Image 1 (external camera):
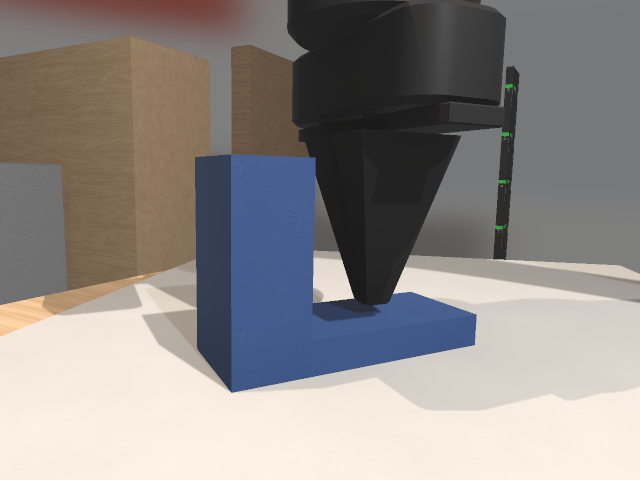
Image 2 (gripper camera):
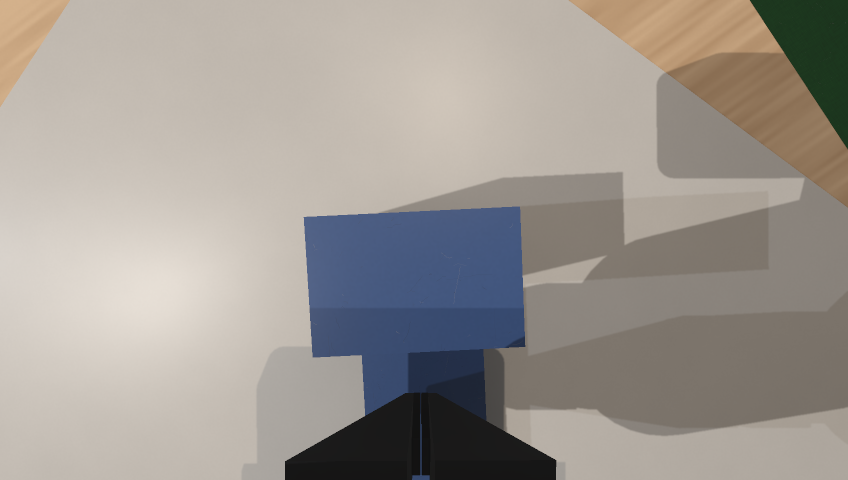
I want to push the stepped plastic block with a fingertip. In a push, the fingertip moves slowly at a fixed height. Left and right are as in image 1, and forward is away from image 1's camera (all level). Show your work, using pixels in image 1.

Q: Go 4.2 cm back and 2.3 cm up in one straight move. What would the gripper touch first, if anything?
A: Path of the gripper's tip: (371, 301) to (387, 264)
Height above the table: 1.7 cm to 4.0 cm
Nothing is in the way.
Answer: Nothing
